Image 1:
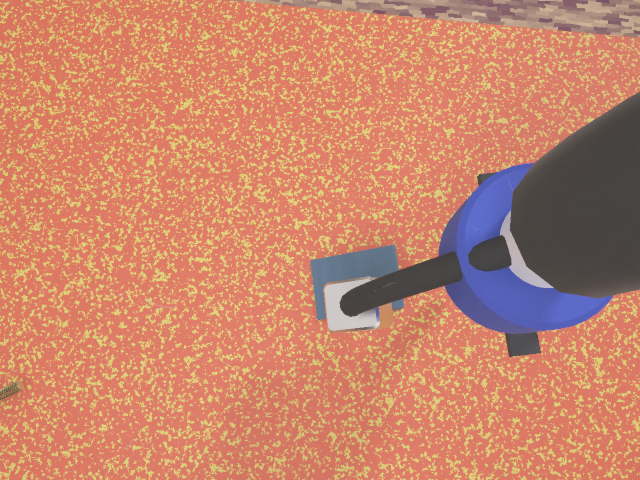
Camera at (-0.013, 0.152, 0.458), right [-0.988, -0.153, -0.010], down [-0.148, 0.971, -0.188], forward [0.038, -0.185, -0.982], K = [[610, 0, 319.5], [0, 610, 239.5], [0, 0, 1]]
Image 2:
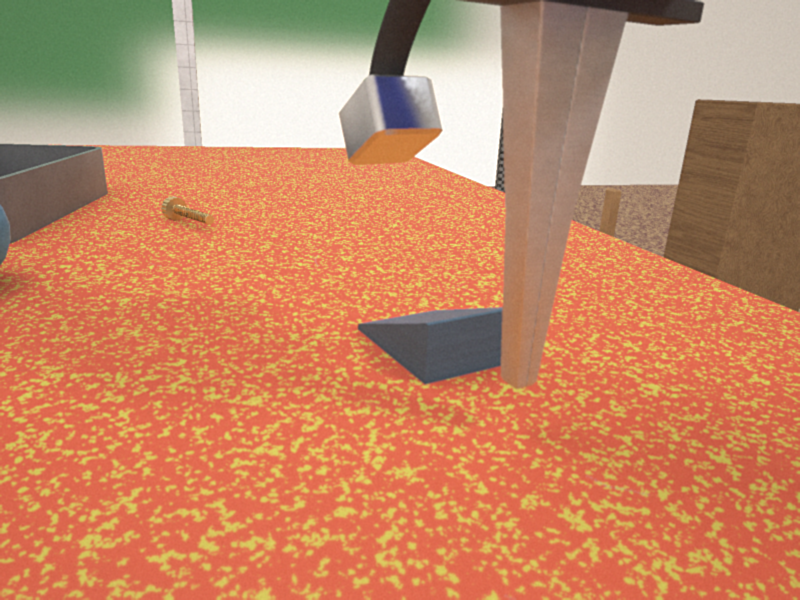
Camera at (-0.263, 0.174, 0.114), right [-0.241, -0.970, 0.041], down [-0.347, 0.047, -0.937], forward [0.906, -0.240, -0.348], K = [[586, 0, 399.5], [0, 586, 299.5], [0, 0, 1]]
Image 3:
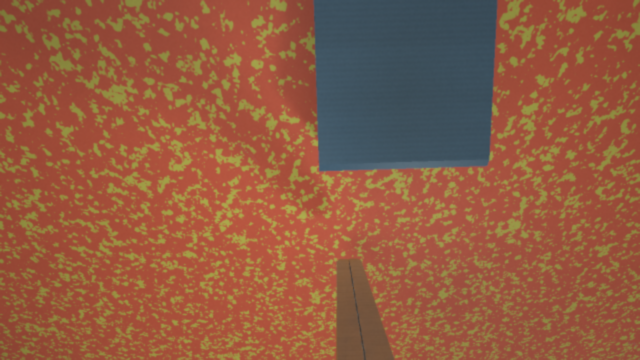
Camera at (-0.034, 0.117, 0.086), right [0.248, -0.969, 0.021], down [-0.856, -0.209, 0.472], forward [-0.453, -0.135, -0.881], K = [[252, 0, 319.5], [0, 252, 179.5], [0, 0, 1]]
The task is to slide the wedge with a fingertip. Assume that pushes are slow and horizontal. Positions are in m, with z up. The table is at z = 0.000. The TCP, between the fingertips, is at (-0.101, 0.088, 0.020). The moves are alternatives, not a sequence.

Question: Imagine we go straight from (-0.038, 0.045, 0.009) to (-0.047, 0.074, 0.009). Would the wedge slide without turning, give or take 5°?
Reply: No

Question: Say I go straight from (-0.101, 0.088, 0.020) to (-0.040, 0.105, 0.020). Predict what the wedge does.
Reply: It slides, and turns clockwise by about 20° (seen from above).

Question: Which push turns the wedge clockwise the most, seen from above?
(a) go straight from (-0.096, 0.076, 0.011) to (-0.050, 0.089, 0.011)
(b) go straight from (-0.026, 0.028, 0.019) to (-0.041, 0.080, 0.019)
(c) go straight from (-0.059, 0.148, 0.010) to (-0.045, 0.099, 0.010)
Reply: (b)

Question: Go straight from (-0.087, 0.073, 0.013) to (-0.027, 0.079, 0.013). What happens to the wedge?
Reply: It slides, and turns counterclockwise by about 30° (seen from above).

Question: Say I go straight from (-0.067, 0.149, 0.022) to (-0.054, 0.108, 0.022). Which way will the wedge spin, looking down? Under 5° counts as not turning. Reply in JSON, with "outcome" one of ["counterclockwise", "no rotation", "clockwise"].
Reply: {"outcome": "counterclockwise"}

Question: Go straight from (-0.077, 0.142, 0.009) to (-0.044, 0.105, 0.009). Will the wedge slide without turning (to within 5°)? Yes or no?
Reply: Yes

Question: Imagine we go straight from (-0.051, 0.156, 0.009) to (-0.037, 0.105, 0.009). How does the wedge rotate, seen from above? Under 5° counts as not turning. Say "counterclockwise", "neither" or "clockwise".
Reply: neither

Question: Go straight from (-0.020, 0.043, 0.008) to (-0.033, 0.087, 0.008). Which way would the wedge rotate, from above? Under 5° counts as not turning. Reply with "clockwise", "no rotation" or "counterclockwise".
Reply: no rotation

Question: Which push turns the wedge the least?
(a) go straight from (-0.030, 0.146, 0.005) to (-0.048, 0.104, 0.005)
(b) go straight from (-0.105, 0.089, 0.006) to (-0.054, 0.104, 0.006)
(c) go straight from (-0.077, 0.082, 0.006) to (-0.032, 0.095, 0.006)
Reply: (c)

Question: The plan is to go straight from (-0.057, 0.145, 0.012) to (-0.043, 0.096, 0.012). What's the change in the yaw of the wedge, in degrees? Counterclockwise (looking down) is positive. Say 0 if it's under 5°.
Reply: 11

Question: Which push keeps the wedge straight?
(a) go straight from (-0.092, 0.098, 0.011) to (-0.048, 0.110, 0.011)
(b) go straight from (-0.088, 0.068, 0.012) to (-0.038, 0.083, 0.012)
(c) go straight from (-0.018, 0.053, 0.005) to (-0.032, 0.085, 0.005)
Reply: (c)

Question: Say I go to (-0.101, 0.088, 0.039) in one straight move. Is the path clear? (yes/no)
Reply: yes
